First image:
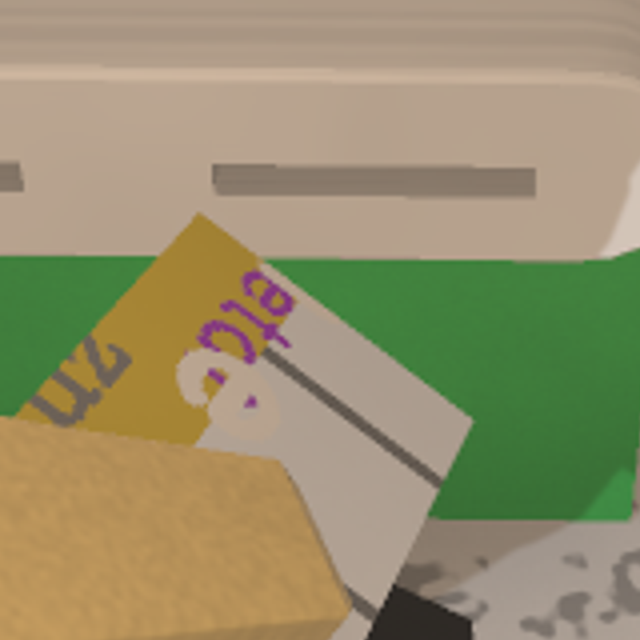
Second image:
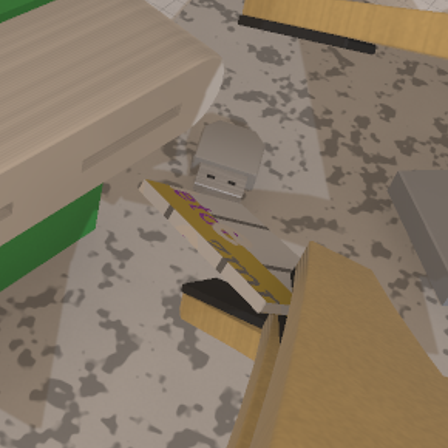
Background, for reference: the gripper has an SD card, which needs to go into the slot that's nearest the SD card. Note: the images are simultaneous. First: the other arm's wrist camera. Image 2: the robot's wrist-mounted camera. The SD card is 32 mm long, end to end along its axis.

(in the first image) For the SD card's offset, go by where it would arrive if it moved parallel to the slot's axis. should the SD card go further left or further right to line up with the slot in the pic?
further right
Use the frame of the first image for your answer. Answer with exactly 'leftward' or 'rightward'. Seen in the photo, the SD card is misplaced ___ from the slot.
leftward
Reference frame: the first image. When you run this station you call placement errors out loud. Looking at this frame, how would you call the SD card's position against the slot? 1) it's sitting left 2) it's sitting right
1
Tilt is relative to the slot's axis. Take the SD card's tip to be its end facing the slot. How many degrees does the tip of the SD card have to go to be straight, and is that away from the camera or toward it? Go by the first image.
11.3°, toward the camera
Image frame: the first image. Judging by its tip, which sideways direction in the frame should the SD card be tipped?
Left
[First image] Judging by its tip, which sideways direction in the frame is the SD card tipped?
Right
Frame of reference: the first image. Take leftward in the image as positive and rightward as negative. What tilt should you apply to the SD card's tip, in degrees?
16.7°
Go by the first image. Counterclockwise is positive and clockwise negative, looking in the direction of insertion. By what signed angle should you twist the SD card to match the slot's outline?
+32.0°
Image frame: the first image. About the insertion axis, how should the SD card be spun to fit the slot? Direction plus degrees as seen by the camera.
CCW 32.0°
